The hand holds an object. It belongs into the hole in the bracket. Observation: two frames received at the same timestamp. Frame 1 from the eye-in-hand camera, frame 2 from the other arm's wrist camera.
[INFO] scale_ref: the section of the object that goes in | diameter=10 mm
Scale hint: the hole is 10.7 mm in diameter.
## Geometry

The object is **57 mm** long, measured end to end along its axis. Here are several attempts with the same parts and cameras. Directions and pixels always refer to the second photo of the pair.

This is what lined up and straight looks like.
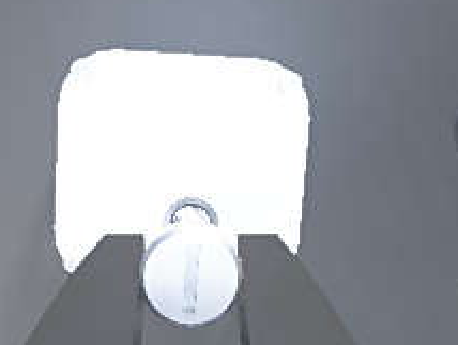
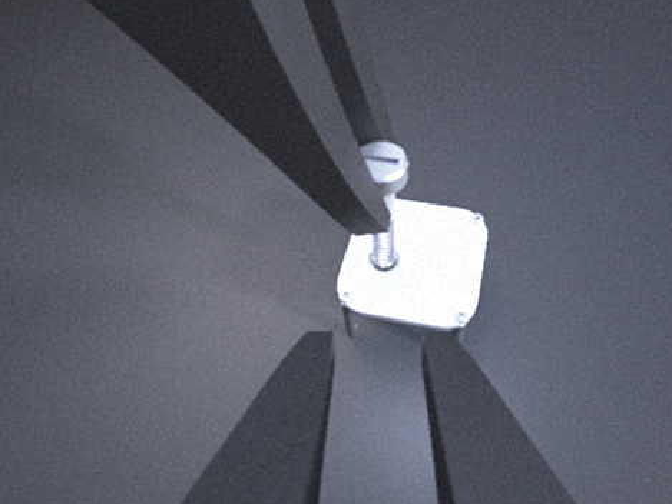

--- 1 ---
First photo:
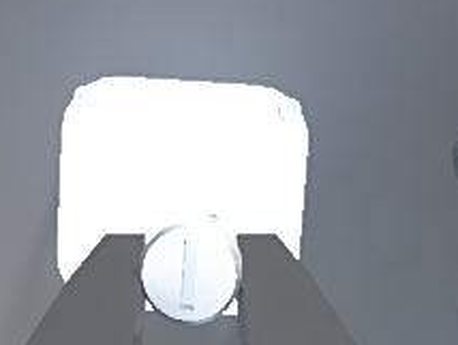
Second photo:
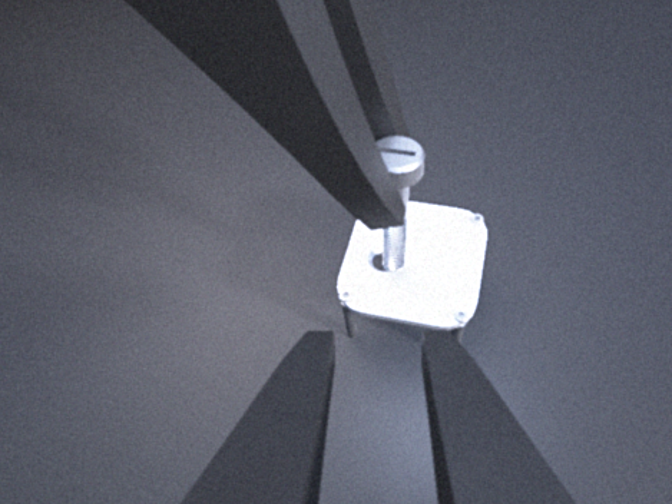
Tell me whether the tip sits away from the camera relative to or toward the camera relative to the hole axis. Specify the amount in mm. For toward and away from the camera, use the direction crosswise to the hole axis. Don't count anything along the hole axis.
toward, 5 mm

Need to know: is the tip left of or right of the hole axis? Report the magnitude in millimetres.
right, 4 mm

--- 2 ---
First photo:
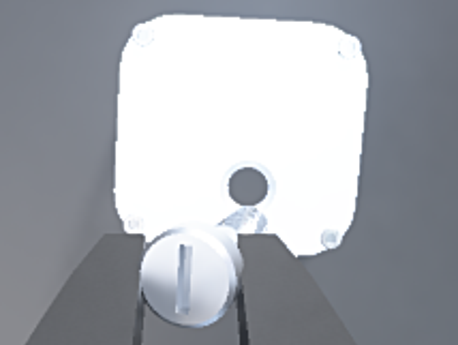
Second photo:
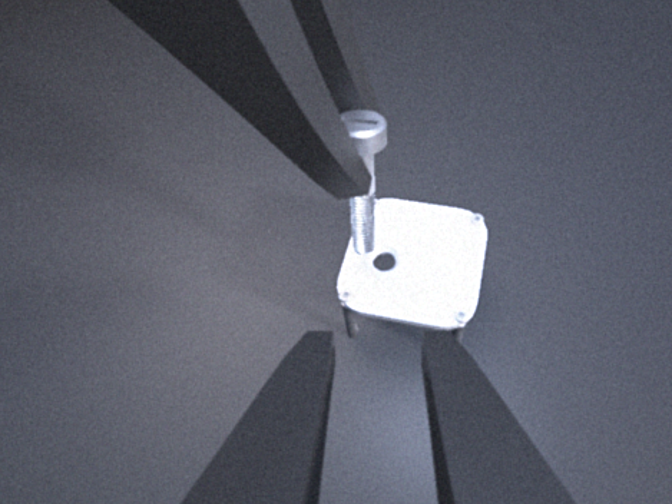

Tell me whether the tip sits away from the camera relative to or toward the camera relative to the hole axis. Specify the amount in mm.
away, 1 mm

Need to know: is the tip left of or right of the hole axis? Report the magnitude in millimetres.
left, 8 mm

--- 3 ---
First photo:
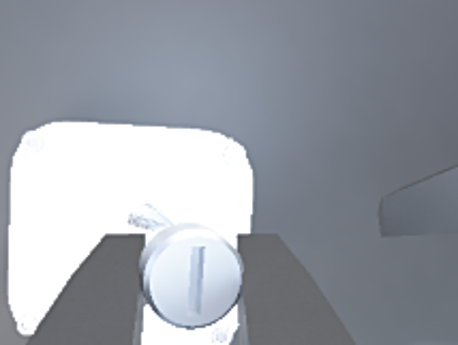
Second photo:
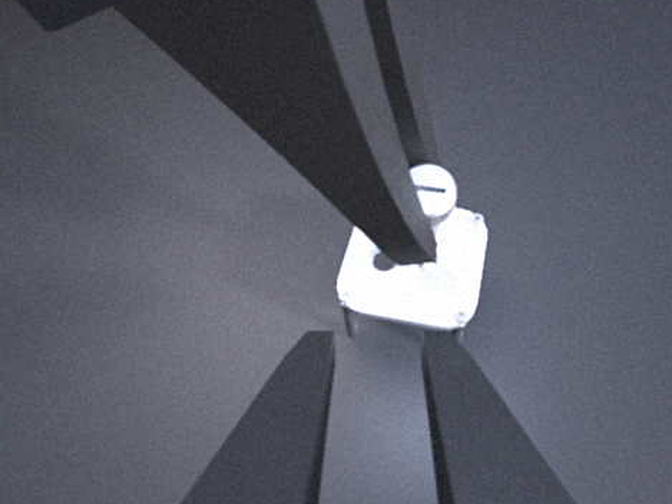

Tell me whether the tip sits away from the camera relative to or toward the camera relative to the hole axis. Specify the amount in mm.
toward, 4 mm

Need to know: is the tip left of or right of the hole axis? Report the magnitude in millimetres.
right, 19 mm

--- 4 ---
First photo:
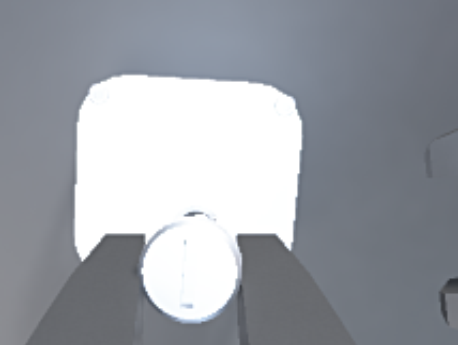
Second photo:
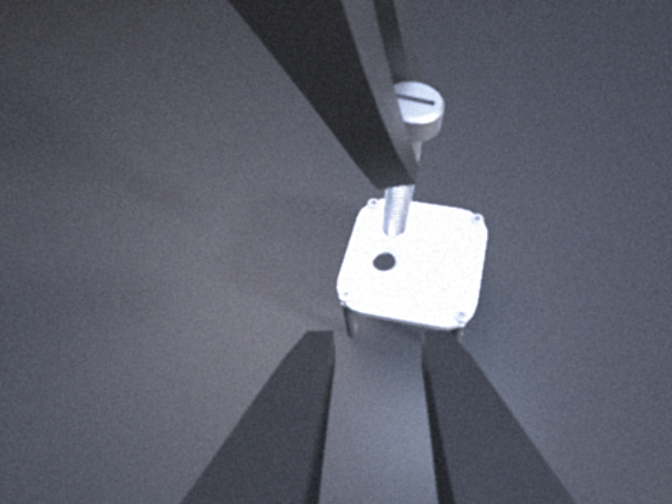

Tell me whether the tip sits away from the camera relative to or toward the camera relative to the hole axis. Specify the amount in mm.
toward, 3 mm

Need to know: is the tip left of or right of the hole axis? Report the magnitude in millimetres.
right, 4 mm
